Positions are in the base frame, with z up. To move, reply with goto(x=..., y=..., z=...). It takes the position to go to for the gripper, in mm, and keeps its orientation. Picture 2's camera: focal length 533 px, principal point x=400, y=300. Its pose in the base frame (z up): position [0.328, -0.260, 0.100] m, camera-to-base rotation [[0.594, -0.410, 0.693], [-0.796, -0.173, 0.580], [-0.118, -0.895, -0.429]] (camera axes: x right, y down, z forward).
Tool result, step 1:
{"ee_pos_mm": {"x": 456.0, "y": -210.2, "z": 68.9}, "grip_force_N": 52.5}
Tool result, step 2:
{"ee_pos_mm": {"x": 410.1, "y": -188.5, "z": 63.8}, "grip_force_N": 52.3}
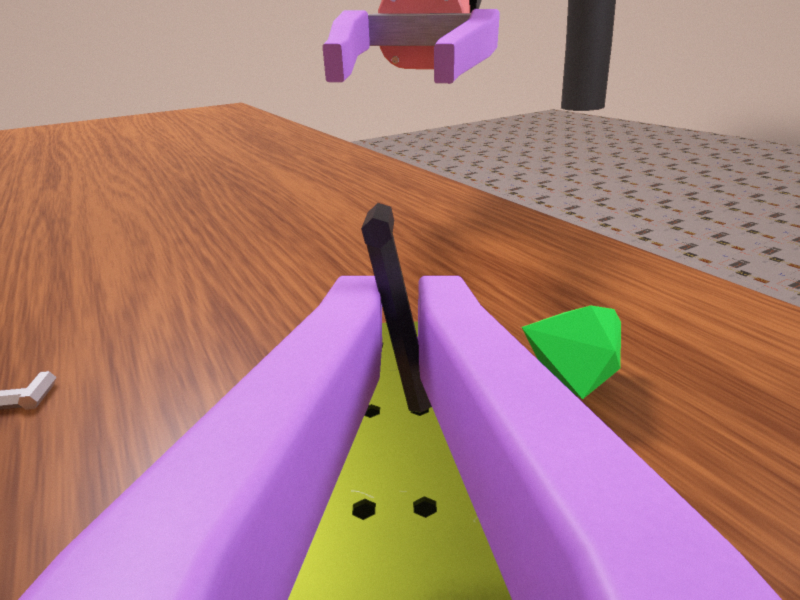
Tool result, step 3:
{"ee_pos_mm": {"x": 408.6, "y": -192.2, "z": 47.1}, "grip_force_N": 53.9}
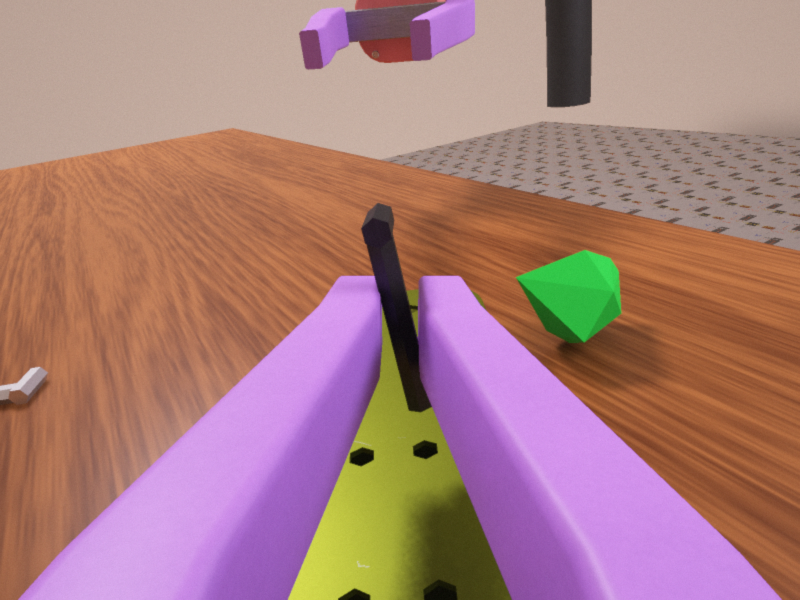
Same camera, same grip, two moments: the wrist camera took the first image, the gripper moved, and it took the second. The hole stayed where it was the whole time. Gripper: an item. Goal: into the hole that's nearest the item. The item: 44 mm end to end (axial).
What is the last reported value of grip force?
53.9 N
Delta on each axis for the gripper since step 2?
{"x": -1.5, "y": -3.7, "z": -16.7}
